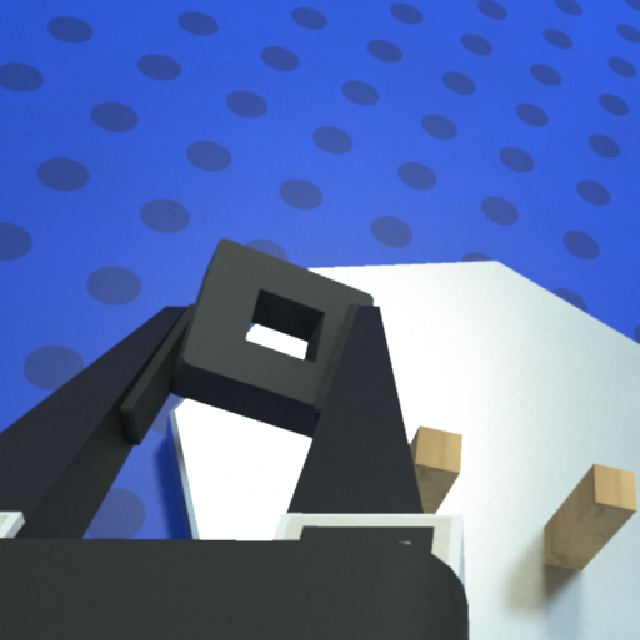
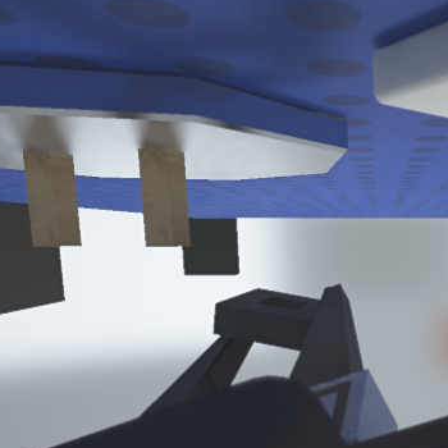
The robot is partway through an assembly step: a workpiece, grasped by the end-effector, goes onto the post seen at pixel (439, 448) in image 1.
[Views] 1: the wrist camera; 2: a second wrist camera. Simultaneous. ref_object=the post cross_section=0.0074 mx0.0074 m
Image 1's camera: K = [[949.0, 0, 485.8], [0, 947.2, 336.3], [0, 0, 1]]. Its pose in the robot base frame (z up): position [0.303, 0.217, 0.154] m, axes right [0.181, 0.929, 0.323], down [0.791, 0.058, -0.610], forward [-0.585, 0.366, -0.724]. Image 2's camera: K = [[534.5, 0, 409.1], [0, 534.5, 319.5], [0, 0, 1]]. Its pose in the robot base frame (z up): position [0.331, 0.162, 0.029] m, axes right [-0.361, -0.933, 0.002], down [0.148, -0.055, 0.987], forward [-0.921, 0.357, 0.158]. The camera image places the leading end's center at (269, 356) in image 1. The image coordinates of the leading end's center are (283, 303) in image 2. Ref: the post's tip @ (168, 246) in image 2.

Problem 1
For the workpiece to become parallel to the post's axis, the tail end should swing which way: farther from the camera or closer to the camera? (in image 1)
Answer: Closer
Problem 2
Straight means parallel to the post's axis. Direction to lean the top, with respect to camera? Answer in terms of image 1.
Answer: Toward the camera.
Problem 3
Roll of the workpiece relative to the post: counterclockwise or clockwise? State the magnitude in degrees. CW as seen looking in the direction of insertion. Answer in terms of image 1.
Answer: 0°
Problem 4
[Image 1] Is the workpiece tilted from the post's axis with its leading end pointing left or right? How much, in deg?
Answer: Left, 9°
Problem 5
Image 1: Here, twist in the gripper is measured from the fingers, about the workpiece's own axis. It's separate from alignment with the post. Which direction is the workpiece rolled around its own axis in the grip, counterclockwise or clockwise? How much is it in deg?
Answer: 0°
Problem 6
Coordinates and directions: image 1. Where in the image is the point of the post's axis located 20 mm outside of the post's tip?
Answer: (479, 375)
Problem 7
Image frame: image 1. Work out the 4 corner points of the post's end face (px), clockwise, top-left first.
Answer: (419, 424), (463, 434), (460, 473), (415, 463)
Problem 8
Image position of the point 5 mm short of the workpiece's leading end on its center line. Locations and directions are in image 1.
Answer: (281, 335)
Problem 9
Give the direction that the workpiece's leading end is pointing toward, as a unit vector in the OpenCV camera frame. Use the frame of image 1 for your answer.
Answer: [-0.48, 0.60, 0.64]
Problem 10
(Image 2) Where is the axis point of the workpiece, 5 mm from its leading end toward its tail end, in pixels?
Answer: (280, 322)
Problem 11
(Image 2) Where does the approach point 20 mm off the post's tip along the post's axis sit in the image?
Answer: (174, 325)
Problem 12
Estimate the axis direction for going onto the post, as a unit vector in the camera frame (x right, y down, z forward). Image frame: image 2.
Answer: [0.00, -0.99, -0.16]
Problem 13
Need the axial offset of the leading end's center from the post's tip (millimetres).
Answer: 14 mm
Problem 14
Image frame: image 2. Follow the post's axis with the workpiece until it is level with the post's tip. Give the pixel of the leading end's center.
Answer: (280, 246)
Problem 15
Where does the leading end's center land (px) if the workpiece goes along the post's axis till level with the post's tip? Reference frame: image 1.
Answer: (255, 409)
